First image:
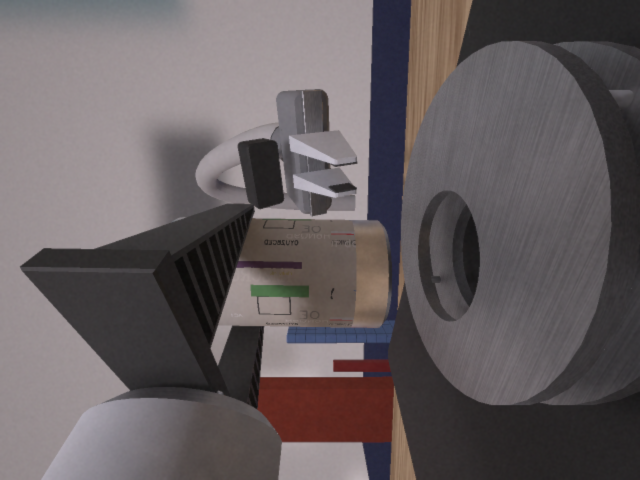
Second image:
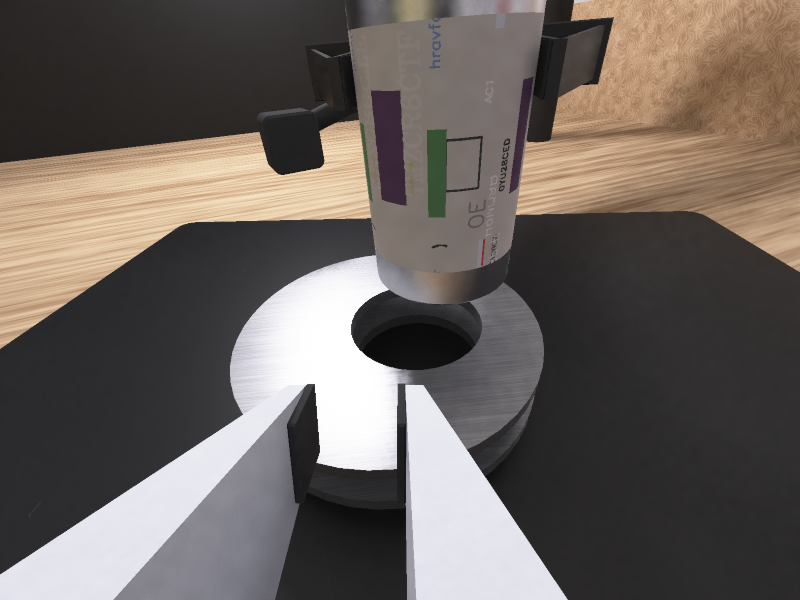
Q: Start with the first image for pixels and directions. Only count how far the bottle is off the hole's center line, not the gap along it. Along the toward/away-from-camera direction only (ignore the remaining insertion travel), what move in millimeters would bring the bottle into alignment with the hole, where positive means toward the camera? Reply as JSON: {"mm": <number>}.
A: {"mm": 8}

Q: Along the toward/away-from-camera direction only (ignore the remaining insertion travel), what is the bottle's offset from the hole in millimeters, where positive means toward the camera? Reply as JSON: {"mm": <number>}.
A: {"mm": -8}

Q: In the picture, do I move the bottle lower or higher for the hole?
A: Move it higher in the picture.

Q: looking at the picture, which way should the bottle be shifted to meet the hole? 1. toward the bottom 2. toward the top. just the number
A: 2
